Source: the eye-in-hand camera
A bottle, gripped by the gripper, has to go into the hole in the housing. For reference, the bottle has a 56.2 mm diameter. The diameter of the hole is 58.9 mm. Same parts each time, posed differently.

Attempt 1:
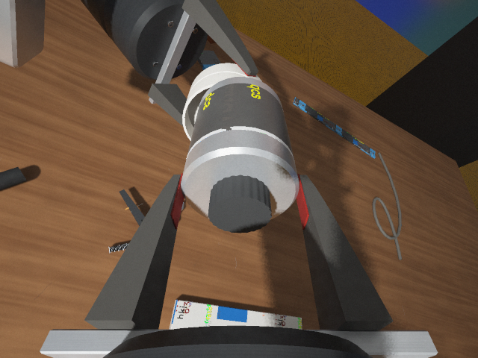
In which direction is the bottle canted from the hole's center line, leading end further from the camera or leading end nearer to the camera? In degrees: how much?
0°
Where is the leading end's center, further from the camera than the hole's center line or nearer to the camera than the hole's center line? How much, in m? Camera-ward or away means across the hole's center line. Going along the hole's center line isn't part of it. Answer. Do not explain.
nearer, 0.0089 m
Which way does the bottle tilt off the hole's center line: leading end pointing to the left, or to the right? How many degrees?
0°
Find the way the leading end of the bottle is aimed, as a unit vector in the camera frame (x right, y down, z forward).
[0.00, -0.73, 0.69]

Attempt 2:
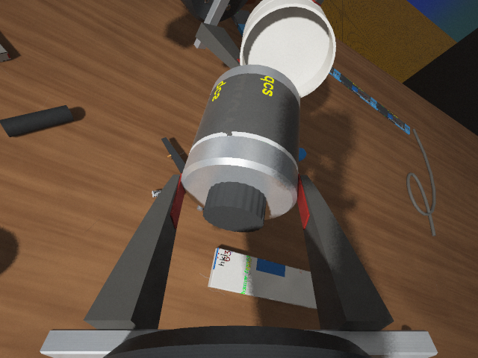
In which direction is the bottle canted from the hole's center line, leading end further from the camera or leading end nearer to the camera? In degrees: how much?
nearer, 7°
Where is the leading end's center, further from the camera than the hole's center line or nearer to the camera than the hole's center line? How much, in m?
further, 0.0132 m
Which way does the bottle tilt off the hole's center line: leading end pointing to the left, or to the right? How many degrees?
right, 6°
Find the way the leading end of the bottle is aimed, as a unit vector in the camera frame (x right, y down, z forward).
[0.16, -0.83, 0.54]

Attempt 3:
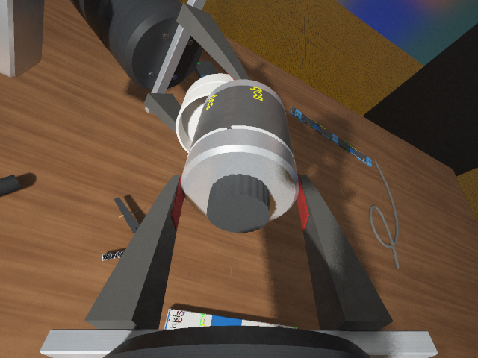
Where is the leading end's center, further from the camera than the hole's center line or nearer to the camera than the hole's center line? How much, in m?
nearer, 0.0135 m
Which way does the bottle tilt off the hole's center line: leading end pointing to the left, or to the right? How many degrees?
right, 2°
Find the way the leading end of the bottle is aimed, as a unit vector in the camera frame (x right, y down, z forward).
[0.04, -0.70, 0.71]

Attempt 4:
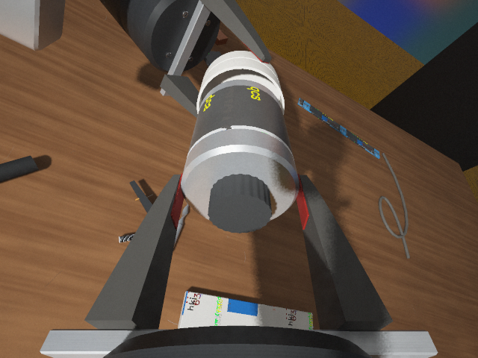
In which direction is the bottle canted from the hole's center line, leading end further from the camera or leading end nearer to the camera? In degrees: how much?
0°
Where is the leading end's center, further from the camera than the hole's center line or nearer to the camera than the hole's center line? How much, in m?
0.0000 m
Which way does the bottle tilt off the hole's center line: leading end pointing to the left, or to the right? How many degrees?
0°
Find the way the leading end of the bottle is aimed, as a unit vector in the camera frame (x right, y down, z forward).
[0.00, -0.70, 0.71]

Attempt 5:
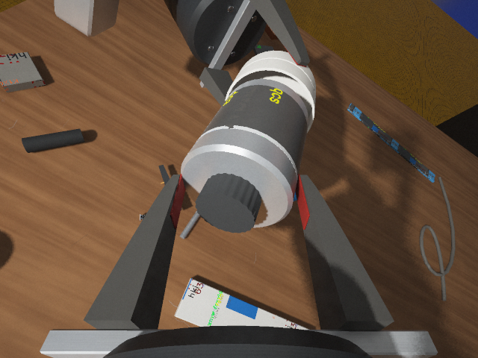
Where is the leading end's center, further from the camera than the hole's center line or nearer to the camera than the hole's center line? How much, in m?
nearer, 0.0003 m
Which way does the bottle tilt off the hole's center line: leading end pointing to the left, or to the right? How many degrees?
right, 3°
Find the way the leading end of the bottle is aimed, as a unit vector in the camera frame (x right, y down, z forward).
[0.30, -0.69, 0.66]

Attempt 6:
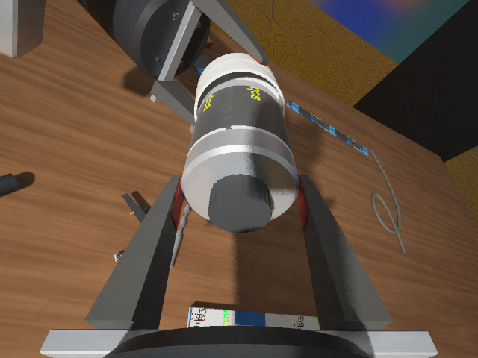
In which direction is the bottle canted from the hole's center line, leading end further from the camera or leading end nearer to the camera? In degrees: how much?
0°
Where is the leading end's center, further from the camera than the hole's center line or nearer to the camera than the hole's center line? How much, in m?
further, 0.0013 m
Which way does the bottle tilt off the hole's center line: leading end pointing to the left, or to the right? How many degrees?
right, 5°
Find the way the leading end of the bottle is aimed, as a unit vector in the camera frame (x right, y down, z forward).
[0.00, -0.70, 0.71]

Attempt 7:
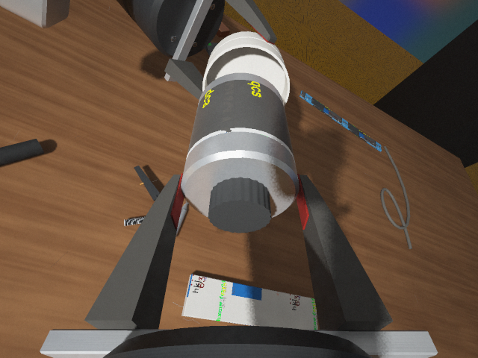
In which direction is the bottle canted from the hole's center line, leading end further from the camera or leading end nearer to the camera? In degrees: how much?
nearer, 5°
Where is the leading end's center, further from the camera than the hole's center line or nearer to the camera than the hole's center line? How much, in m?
further, 0.0041 m
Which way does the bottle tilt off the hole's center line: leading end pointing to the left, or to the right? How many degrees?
0°
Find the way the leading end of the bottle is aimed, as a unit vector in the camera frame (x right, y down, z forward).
[0.01, -0.76, 0.65]

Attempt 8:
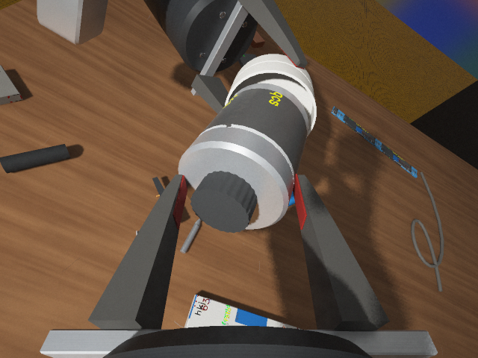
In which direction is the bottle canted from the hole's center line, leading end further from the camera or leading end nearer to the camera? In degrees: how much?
0°
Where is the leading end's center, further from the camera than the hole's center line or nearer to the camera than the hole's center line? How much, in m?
further, 0.0026 m
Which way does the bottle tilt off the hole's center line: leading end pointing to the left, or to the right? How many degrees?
right, 11°
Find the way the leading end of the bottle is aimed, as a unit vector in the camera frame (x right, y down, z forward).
[0.33, -0.64, 0.69]
